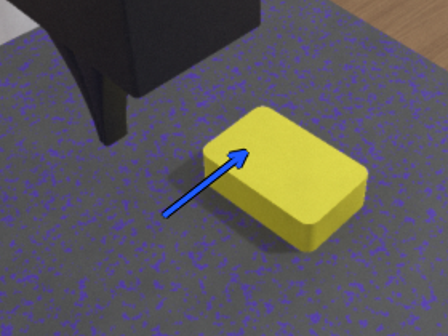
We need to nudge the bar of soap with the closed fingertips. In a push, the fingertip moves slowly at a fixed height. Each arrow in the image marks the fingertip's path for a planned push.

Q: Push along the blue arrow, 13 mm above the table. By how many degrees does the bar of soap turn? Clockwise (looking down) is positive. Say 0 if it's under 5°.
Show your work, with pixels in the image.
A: The push goes from (165, 214) to (244, 152).
In the image, it goes mostly right.
The center of mass is at (283, 176).
The push's line passes above the center of mass.
Pushing right, above the center of mass, turns it clockwise.
Answer: 28
